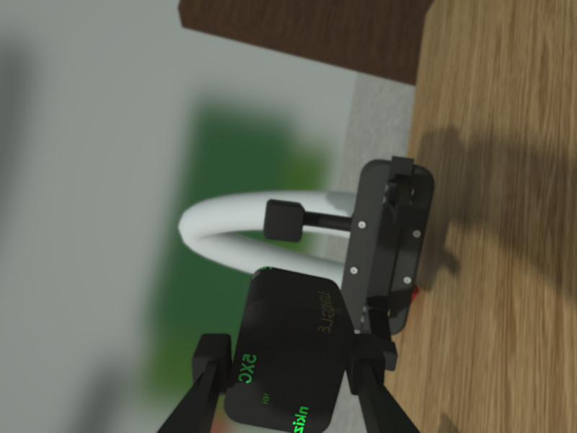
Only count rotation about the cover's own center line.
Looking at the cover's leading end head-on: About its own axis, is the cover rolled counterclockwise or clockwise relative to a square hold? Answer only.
counterclockwise
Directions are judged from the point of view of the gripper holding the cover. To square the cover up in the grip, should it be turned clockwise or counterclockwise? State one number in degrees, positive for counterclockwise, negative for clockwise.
13
